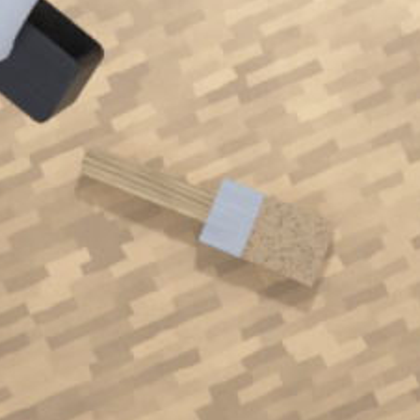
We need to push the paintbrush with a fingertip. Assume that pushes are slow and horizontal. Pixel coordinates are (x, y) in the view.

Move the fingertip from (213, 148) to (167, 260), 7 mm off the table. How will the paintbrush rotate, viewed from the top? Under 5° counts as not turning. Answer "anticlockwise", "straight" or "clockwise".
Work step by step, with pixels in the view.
In the view, it goes mostly down.
The center of mass is at (220, 213).
The push's line passes left of the center of mass.
Pushing down, left of the center of mass, turns it counterclockwise.
Answer: anticlockwise
